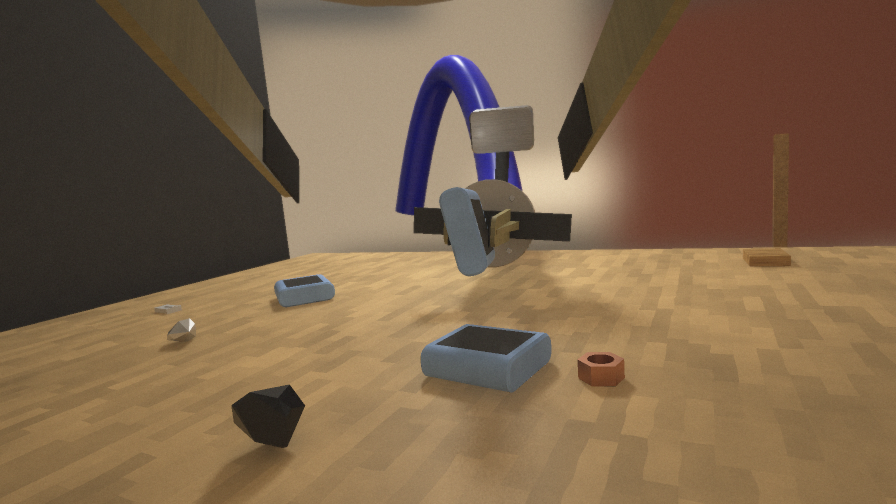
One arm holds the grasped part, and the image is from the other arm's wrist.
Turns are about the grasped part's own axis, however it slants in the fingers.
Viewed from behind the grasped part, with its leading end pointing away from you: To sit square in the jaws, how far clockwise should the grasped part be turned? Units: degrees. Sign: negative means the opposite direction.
-19
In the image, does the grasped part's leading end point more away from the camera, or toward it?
toward
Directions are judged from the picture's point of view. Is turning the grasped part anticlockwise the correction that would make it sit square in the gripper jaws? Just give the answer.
no
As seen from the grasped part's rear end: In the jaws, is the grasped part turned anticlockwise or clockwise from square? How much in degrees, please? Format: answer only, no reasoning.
19° clockwise
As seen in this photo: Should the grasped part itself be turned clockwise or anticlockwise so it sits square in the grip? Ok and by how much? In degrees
19° clockwise
